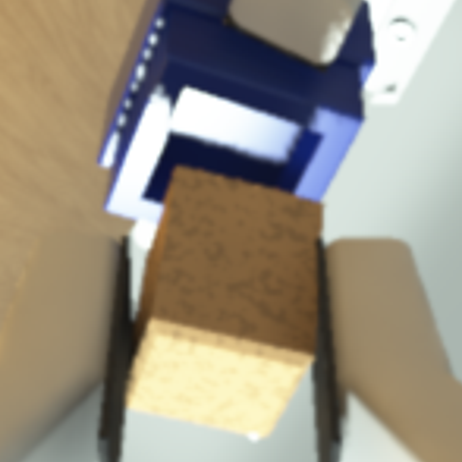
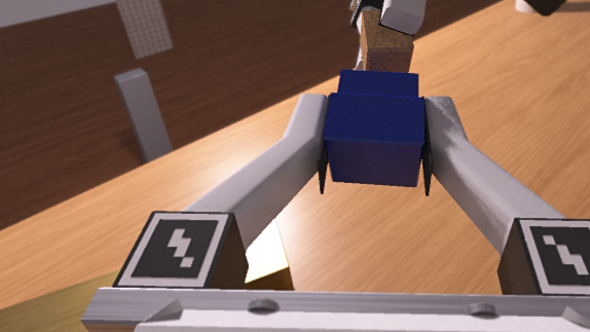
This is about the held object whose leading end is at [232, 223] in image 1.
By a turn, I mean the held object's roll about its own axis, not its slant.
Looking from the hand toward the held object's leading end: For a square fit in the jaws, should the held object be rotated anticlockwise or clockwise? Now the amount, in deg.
14 degrees anticlockwise
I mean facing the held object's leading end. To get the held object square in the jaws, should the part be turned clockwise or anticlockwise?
clockwise
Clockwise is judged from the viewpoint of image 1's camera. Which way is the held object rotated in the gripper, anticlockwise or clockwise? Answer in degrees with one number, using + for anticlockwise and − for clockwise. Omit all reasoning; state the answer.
-14
